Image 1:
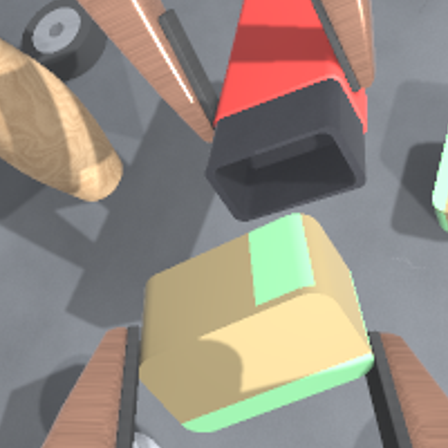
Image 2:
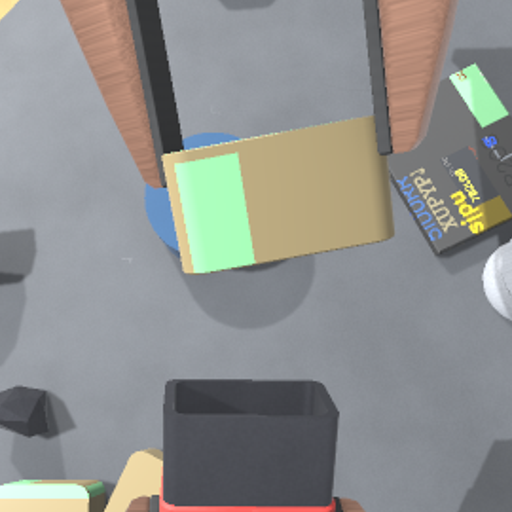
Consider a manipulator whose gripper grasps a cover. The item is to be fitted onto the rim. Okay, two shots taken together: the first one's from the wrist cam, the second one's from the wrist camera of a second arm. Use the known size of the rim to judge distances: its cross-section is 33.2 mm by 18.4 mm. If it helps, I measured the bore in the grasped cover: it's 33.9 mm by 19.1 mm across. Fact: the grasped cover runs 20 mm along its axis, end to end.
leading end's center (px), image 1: (246, 283)
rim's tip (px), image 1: (283, 177)
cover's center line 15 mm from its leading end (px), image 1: (252, 343)
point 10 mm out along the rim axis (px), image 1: (280, 207)
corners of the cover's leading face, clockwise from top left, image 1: (135, 282), (307, 204), (358, 283), (194, 350)
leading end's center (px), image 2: (282, 247)
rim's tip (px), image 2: (247, 397)
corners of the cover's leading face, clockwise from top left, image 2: (183, 255), (364, 221), (403, 238), (183, 278)
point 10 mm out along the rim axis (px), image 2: (249, 349)
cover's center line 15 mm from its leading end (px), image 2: (270, 165)
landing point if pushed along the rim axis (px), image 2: (274, 399)
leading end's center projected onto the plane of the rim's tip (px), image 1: (261, 180)

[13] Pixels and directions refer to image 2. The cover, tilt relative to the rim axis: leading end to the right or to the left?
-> right

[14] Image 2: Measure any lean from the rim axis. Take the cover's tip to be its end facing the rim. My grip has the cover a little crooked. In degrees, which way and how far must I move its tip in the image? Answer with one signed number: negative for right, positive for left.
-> 11°

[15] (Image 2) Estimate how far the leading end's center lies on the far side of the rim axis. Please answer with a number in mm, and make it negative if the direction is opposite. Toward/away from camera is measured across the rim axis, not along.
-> -0.3

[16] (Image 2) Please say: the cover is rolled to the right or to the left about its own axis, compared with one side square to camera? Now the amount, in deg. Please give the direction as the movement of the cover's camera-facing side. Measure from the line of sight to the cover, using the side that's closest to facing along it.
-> 8 degrees right

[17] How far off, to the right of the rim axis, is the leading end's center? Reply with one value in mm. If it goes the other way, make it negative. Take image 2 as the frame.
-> 5.3

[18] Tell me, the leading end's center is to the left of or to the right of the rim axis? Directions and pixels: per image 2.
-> right

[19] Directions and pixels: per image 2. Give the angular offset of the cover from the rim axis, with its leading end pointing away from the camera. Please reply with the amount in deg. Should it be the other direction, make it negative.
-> 1

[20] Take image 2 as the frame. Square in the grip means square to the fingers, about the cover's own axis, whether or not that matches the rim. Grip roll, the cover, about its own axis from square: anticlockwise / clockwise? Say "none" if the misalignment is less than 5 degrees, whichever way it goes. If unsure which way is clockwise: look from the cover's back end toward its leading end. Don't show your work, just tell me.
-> anticlockwise

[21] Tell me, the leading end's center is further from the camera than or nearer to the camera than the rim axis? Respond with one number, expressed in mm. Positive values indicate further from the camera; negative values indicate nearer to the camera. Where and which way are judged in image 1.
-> 1.9

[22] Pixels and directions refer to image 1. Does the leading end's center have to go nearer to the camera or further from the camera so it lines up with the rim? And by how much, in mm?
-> 1.9 mm nearer
